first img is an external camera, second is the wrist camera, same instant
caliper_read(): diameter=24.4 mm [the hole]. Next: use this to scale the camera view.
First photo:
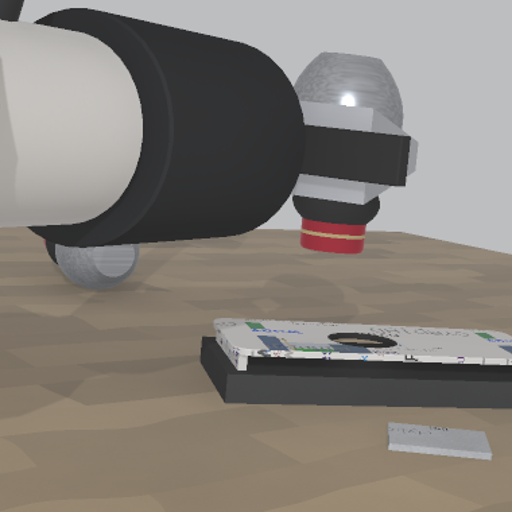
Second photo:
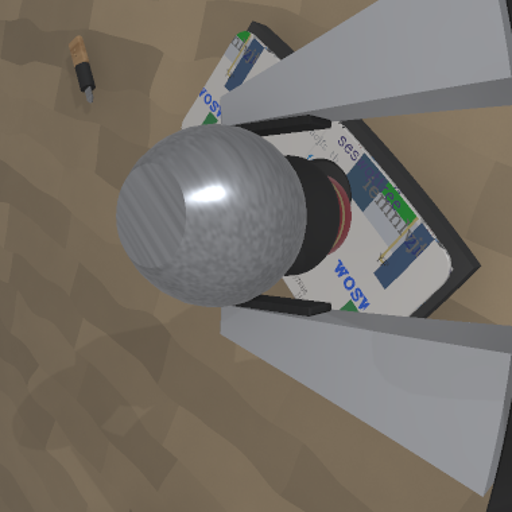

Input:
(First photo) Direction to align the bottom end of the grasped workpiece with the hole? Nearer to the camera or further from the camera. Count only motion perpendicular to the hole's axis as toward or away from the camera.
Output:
Further
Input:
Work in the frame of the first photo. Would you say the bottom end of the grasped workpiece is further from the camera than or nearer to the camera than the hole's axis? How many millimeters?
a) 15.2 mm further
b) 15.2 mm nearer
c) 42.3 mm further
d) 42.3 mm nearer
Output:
b
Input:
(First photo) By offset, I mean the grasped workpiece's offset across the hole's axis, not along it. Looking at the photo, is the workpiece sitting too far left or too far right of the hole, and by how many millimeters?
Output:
Too far left, 14.6 mm
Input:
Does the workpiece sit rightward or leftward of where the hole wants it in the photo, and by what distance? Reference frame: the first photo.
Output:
Leftward, 14.6 mm
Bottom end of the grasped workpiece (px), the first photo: (331, 249)
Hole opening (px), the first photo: (362, 340)
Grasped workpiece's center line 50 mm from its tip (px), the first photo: (346, 107)
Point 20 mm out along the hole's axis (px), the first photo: (368, 287)
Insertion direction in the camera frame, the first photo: [-0.11, 0.99, 0.11]
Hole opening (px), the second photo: (319, 196)
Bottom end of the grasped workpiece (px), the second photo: (319, 215)
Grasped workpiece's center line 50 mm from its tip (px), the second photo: (206, 215)
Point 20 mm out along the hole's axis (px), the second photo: (289, 195)
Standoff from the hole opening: 34.5 mm
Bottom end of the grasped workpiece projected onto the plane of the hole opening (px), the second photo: (369, 215)
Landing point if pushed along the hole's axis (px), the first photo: (321, 344)
